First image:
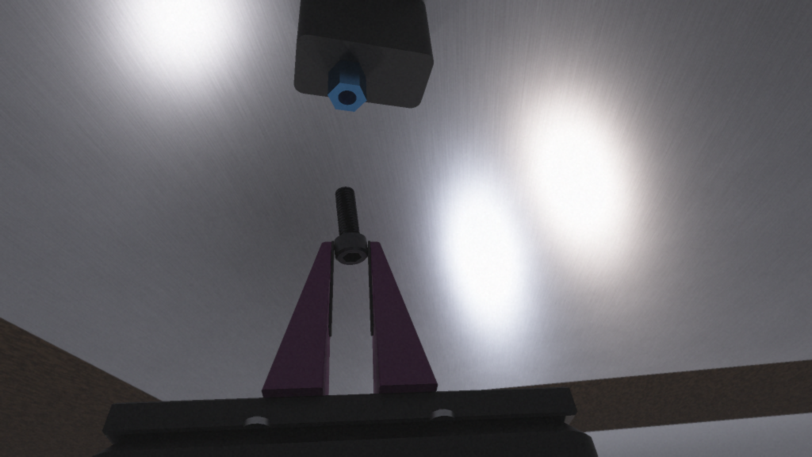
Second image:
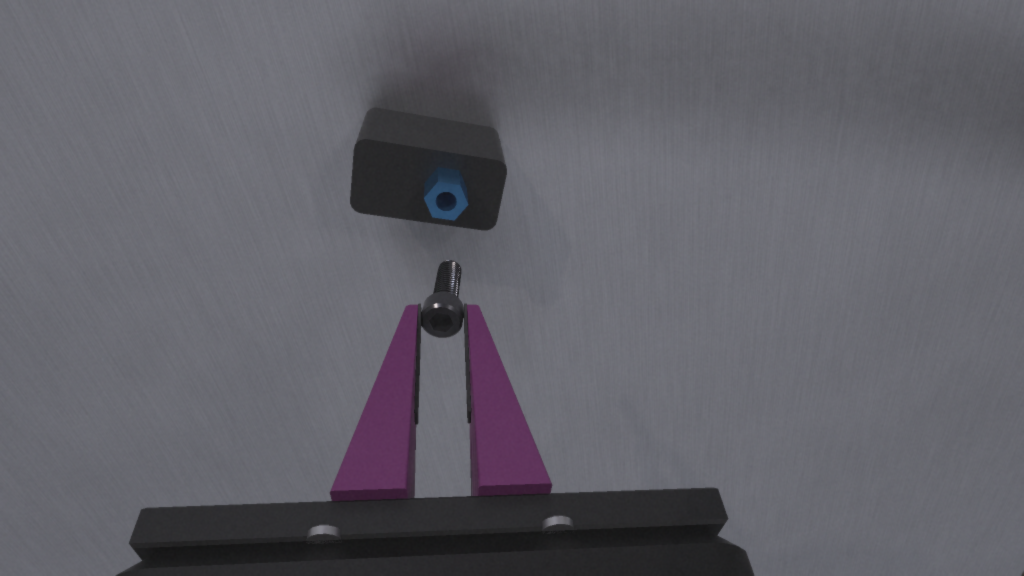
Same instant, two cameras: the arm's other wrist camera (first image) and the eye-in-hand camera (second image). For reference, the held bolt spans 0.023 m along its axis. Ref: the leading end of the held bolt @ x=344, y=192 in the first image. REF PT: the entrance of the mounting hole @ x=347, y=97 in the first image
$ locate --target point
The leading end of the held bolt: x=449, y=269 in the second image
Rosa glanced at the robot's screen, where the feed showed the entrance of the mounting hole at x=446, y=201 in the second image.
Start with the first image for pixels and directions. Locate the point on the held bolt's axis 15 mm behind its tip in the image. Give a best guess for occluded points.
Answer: x=349, y=233
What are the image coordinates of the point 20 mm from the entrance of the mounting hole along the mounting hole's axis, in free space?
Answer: x=347, y=139
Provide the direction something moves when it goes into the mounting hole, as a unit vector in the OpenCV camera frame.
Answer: [-0.06, -0.83, 0.56]
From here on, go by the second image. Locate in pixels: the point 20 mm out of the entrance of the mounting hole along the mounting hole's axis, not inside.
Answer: x=446, y=230
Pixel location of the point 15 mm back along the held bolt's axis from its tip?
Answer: x=444, y=302
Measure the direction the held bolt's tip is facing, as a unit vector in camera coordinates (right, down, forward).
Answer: [0.00, -0.53, 0.85]
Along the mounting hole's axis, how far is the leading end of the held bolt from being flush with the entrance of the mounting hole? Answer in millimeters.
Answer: 41.8 mm
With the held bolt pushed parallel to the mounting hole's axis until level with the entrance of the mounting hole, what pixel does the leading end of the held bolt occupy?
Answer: x=448, y=201
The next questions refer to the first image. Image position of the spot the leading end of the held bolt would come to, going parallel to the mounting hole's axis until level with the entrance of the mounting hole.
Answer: x=345, y=98
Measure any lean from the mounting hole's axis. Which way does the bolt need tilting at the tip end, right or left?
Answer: Right
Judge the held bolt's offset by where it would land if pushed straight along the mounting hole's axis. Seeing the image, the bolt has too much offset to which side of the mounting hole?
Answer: The left
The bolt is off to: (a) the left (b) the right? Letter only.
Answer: a
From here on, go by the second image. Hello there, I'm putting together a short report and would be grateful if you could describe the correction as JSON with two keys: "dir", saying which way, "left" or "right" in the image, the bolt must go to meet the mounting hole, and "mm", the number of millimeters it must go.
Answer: {"dir": "left", "mm": 0.7}
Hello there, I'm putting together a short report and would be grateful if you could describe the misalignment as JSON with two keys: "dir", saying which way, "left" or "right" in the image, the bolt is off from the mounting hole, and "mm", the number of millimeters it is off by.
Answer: {"dir": "right", "mm": 0.7}
